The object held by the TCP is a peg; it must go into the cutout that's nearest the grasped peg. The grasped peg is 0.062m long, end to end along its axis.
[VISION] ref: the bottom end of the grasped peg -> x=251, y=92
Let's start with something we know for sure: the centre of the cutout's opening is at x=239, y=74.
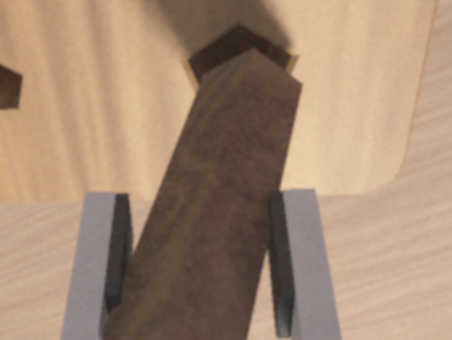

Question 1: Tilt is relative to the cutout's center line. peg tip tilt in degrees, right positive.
13
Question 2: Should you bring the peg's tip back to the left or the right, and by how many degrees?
The left, 13°
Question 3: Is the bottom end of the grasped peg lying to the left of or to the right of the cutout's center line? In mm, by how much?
right, 1.9 mm
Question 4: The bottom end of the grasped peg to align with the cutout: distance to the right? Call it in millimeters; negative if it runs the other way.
-1.9
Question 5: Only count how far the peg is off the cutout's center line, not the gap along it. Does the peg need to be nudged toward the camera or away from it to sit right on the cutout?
Toward it
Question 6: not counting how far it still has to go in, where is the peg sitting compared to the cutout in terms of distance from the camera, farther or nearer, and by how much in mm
farther, 1.8 mm
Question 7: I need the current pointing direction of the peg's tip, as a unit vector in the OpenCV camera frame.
[0.30, -0.67, 0.68]
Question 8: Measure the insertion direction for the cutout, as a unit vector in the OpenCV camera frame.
[0.08, -0.68, 0.73]
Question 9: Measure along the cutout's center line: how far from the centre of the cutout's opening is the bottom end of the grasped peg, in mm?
3.4 mm
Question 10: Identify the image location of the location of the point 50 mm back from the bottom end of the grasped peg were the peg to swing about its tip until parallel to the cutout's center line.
x=273, y=318
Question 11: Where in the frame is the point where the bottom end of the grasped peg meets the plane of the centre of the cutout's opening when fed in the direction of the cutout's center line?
x=250, y=81
